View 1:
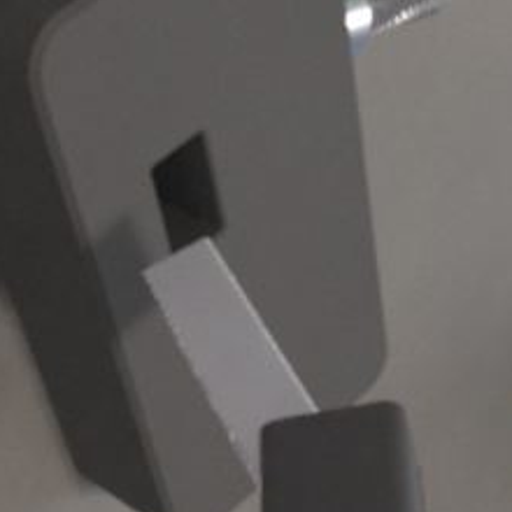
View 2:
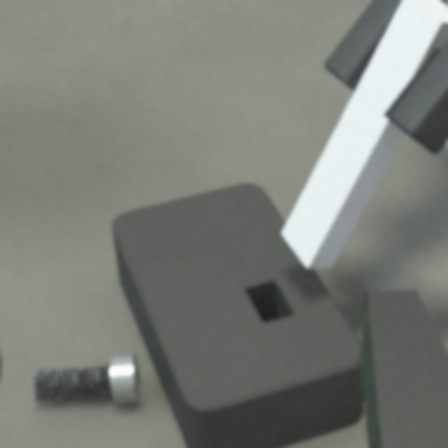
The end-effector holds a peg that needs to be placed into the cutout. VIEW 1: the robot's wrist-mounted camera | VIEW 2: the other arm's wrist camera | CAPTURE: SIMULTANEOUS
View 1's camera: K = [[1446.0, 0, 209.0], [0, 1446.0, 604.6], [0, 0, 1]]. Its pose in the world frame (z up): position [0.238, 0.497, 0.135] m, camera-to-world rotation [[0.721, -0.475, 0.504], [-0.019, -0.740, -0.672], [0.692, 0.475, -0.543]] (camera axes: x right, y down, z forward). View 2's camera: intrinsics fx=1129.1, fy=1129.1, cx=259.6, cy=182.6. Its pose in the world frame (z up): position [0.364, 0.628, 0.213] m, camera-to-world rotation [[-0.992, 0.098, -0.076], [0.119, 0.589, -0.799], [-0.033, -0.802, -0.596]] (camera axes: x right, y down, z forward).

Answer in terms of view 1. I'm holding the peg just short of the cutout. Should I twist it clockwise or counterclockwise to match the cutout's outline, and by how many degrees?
Clockwise, 8 degrees.
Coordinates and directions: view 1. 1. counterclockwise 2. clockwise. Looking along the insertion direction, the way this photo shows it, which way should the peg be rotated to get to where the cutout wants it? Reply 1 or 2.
2
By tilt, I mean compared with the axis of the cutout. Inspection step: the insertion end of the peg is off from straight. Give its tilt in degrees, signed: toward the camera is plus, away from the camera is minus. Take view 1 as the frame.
-19°
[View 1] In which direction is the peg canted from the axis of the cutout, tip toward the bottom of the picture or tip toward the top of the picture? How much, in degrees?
18° up
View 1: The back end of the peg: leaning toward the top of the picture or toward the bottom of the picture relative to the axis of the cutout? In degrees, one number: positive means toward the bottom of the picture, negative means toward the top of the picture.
+18
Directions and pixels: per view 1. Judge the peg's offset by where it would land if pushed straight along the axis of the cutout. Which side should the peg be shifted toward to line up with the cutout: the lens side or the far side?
the far side
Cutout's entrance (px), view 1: (190, 201)
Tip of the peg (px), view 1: (197, 300)
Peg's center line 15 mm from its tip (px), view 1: (242, 377)
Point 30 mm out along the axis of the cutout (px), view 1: (387, 294)
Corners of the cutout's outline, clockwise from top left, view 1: (151, 169), (204, 130), (226, 230), (177, 269)
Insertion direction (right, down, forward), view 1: [-0.69, -0.48, 0.54]
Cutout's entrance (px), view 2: (269, 300)
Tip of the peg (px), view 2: (306, 250)
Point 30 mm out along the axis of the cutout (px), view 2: (265, 205)
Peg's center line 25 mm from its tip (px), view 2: (349, 169)
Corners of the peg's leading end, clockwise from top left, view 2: (281, 232), (305, 233), (331, 268), (307, 268)
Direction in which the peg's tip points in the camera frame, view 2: [-0.39, 0.79, 0.47]
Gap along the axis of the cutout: 11.7 mm
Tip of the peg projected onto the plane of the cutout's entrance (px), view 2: (306, 285)
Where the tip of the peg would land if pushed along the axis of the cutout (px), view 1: (126, 263)
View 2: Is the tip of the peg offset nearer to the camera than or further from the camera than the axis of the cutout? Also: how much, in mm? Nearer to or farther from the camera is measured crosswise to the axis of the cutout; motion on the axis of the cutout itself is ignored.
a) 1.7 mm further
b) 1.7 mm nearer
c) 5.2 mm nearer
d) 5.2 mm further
d
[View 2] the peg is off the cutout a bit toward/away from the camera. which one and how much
away, 5.2 mm
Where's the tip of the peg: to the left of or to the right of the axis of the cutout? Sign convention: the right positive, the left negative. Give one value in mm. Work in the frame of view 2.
+9.6
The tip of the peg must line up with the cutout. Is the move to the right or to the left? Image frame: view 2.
Left
